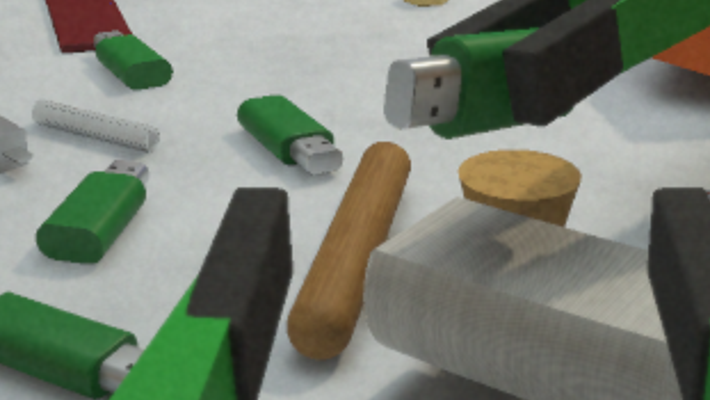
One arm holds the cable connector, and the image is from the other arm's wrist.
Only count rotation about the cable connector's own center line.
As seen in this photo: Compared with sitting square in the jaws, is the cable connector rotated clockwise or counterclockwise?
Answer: Clockwise

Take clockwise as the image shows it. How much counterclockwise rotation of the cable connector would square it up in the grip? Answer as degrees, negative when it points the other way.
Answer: 7
